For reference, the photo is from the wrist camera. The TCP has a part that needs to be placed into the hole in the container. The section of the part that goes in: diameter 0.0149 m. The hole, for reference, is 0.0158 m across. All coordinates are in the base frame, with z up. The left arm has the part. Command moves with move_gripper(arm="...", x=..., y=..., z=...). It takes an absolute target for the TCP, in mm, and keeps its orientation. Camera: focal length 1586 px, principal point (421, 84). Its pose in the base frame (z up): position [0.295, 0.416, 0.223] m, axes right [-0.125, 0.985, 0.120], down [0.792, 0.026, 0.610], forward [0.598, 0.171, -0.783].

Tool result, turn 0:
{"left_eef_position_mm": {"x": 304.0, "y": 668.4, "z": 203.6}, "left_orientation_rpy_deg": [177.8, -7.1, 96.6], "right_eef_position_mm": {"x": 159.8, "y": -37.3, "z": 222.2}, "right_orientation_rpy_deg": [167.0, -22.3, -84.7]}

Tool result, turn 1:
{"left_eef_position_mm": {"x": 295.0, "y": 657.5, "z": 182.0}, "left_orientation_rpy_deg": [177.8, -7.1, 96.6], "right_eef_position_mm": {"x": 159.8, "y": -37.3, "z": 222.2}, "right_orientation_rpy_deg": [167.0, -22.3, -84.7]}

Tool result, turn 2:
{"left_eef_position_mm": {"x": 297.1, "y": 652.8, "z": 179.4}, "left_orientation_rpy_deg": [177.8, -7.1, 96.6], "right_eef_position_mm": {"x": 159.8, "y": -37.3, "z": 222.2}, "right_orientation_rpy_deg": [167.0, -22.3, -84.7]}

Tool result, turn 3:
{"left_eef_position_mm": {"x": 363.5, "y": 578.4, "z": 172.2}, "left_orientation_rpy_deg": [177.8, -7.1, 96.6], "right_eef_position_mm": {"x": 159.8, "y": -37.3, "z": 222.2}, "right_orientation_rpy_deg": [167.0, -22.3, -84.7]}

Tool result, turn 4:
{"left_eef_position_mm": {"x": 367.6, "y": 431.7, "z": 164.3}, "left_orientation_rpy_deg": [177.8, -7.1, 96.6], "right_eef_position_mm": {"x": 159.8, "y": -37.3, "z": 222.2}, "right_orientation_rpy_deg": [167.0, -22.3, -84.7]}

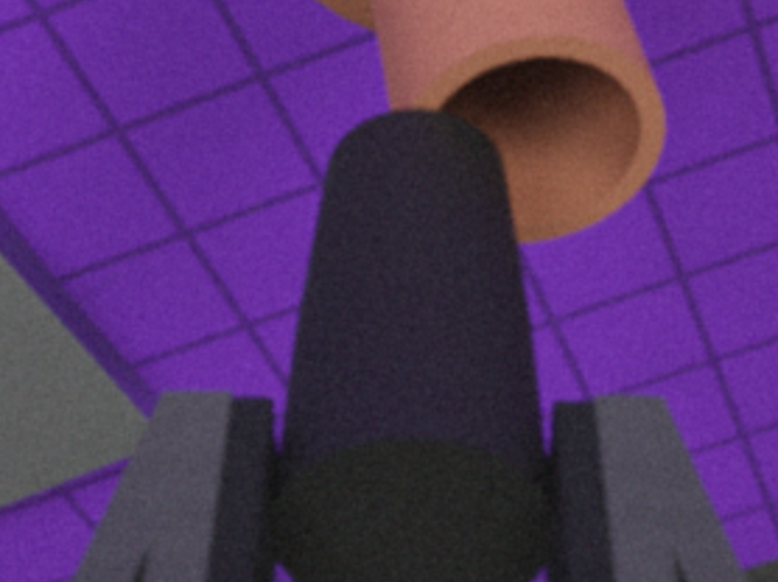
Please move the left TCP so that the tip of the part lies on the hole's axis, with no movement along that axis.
move_gripper(arm="left", x=364.9, y=439.9, z=164.3)
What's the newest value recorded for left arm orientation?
[177.8, -7.1, 96.6]
